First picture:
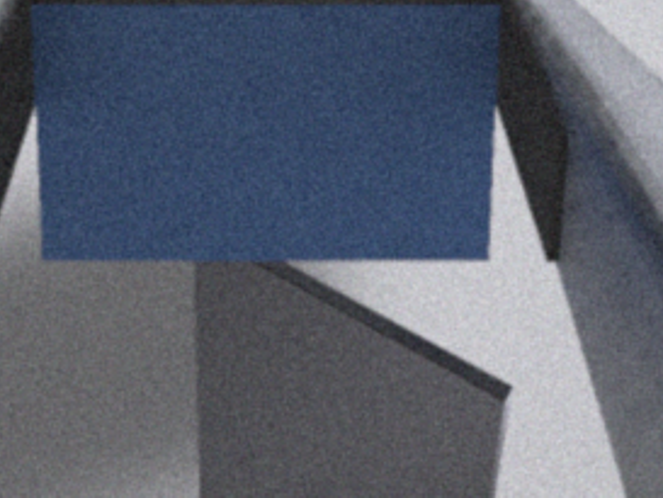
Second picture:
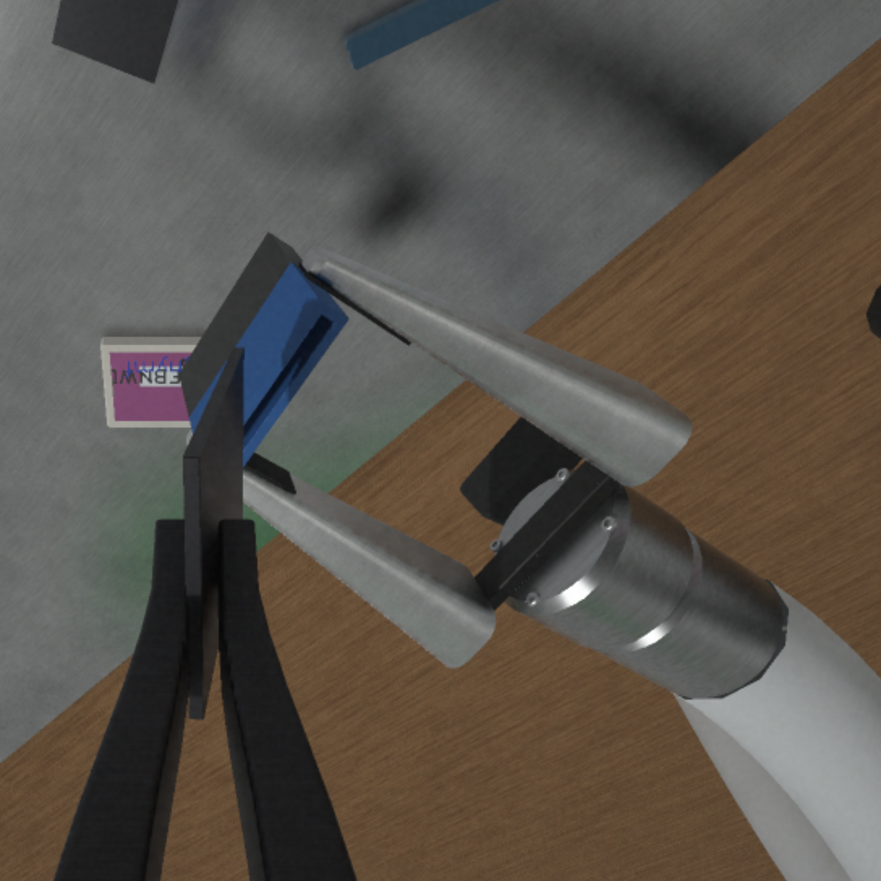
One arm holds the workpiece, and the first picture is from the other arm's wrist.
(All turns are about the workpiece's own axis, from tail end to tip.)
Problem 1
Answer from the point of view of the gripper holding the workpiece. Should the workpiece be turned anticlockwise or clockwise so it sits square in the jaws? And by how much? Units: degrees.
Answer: 1° clockwise

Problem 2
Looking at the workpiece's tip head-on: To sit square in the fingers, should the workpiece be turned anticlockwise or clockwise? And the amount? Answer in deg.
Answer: 1° anticlockwise
